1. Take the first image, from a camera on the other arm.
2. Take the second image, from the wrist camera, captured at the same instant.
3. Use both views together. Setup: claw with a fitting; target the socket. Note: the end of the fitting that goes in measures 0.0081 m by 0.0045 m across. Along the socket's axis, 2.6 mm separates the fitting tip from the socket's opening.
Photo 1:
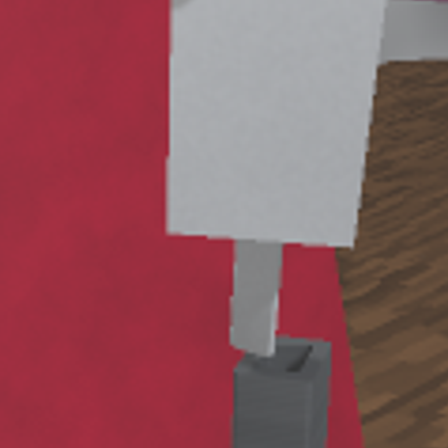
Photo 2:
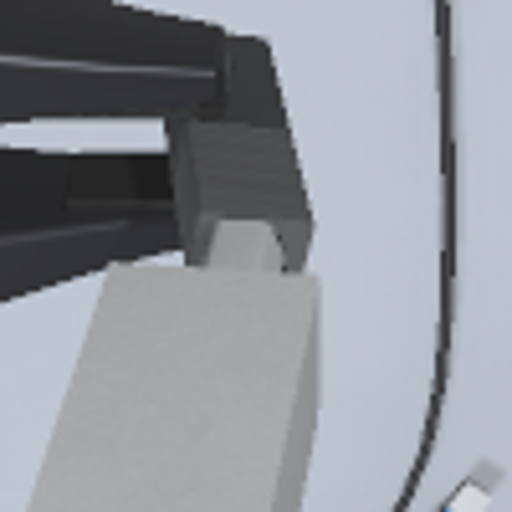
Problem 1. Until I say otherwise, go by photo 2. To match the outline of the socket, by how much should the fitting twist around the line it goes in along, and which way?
Clockwise, 12°.
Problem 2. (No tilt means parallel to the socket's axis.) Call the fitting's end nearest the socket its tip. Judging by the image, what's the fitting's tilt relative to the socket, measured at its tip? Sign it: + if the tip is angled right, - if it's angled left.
15°
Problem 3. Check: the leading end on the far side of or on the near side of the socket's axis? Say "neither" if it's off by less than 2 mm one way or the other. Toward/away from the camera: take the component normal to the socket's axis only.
near side
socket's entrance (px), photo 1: (284, 356)
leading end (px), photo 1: (252, 333)
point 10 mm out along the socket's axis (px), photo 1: (288, 259)
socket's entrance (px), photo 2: (250, 252)
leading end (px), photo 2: (244, 238)
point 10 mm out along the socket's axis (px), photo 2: (261, 310)
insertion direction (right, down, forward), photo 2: [-0.07, -0.73, 0.68]
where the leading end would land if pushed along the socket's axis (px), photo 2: (241, 224)
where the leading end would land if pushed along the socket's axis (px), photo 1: (251, 358)
